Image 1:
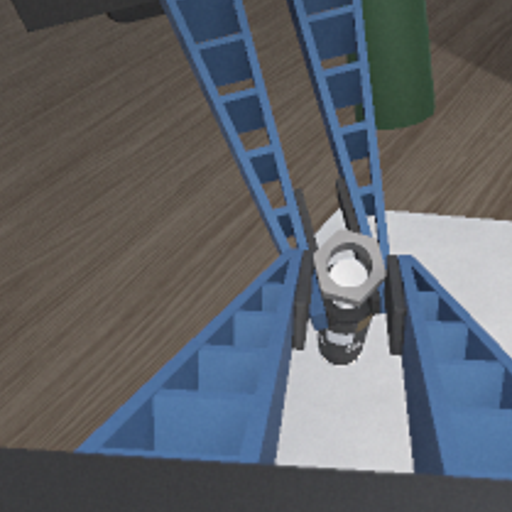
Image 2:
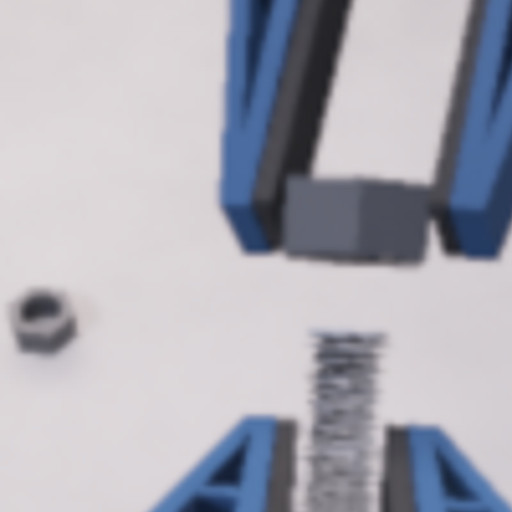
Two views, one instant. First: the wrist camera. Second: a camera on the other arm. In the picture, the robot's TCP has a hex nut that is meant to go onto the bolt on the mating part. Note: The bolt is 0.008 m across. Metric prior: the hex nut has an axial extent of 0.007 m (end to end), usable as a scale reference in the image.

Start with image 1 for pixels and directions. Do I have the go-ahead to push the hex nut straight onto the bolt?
Yes. It's lined up and straight, so push it straight on.
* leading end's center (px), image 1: (348, 271)
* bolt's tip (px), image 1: (348, 276)
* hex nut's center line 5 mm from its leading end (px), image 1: (349, 266)
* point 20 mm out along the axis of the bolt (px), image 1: (350, 255)
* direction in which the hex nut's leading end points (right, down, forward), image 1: [0.04, 0.14, 0.99]
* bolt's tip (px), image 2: (348, 330)
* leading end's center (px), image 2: (354, 261)
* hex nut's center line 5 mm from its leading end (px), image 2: (357, 205)
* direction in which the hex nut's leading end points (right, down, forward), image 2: [-0.06, 0.99, 0.12]
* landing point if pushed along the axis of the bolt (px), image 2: (349, 330)
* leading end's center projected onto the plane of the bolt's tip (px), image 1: (348, 277)
